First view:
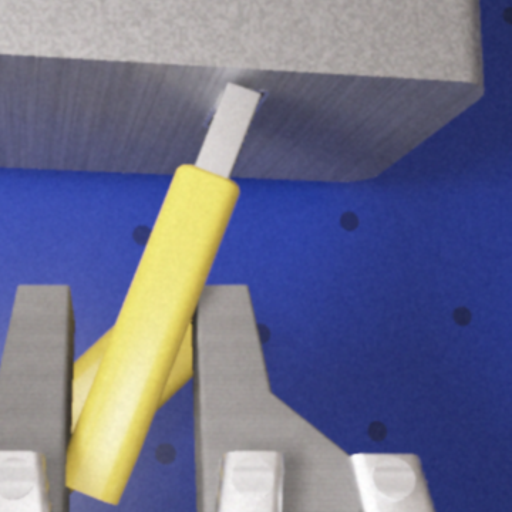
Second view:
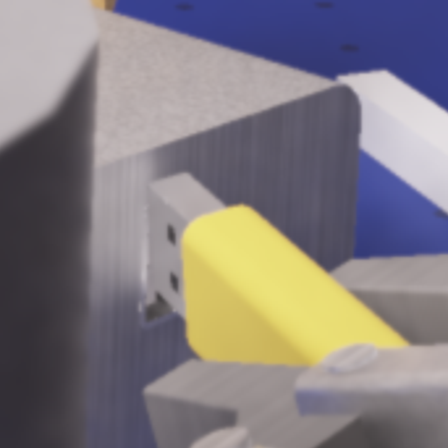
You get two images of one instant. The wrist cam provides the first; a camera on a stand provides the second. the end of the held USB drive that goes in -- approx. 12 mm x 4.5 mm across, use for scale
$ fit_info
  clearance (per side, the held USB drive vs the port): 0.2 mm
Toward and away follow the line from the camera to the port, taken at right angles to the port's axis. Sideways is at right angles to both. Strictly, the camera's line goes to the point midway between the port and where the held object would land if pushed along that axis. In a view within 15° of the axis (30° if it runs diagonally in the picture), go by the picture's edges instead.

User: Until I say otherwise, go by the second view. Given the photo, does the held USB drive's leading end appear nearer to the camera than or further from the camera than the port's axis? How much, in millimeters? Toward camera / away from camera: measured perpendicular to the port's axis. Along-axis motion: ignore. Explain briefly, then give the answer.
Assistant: The second view: leading end at [170, 230], port at [164, 259]
The first view: leading end at [239, 106], port at [234, 109]
Let g be the gap along the axis, d the offset away from the second view's camera, and s the offset downward in the second view
s ≈ -2.9 mm
In the second view it looks -0.6 mm out along the axis: 0.77 g + 0.64 d = -0.6
In the first view it looks 0.6 mm across the axis (right is positive): 0.72 d - 0.7 s = 0.6
Solving: g = 0.9 mm, d = -2.0 mm
Answer: nearer, 2.0 mm
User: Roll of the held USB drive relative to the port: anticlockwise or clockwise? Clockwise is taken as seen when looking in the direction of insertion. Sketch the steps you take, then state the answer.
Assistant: Across its leading end, its midline runs from [149, 236] to [190, 224]
Matched to the port, that would run from [149, 233] to [190, 226]
So it's rolled about 8° anticlockwise
Answer: anticlockwise
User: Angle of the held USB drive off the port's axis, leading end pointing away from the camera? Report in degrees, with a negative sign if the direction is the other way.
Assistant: 18
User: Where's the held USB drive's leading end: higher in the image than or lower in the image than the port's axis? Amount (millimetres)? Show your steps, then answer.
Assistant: Leading end at [170, 230], port at [164, 259]
Gap along the axis ≈ 0.9 mm
Pushed straight in, it lands at [163, 227]
Its miss has a component of 29.4 px toward the top of the picture
Scale that way ≈ 10.12 px/mm
Offset = 29.4 / 10.12 = 2.9 mm
Answer: higher, 2.9 mm
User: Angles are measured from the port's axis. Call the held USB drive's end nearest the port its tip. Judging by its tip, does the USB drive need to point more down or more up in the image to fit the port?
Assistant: down
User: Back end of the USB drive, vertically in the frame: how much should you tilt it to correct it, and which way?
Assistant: 12°, up
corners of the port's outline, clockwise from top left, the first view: [227, 89], [265, 92], [240, 127], [206, 126]
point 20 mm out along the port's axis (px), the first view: [236, 255]
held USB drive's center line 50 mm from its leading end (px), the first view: [97, 468]
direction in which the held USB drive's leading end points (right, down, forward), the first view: [0.36, -0.92, 0.13]
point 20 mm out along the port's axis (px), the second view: [311, 315]
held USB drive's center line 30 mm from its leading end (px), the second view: [304, 356]
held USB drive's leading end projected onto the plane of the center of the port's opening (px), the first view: [239, 99]
